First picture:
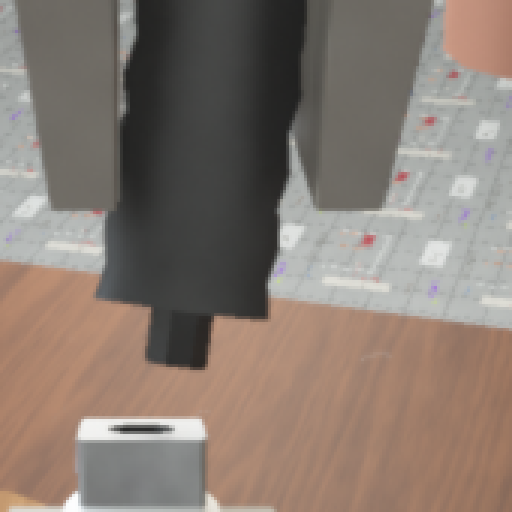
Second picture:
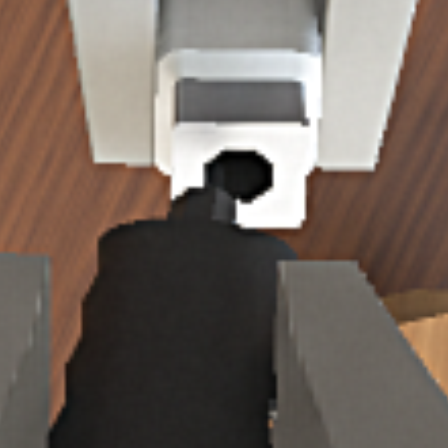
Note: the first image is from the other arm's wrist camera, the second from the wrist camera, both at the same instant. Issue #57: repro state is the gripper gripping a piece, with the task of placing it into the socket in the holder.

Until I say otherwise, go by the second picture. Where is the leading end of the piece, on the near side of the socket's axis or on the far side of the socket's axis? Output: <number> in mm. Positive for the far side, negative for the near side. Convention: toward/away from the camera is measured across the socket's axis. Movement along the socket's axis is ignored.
-2

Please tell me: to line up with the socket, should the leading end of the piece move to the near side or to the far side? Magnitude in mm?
far side, 2 mm

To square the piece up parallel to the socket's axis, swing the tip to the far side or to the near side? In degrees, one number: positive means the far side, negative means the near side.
0

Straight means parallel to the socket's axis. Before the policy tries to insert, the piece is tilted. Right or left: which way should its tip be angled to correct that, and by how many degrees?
Left, 8 degrees
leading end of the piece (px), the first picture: (174,364)
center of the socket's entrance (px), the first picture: (141,428)
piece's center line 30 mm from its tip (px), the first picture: (222,12)
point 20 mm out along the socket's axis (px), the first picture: (141,198)
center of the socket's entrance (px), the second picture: (239,175)
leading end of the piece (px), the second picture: (205,210)
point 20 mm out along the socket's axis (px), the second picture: (245,358)
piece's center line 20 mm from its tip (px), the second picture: (167,405)
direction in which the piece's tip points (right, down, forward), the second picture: [0.15, -0.59, 0.80]
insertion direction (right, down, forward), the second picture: [0.01, -0.59, 0.81]
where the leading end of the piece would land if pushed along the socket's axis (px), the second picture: (204,162)
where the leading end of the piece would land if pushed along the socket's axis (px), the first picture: (174,431)
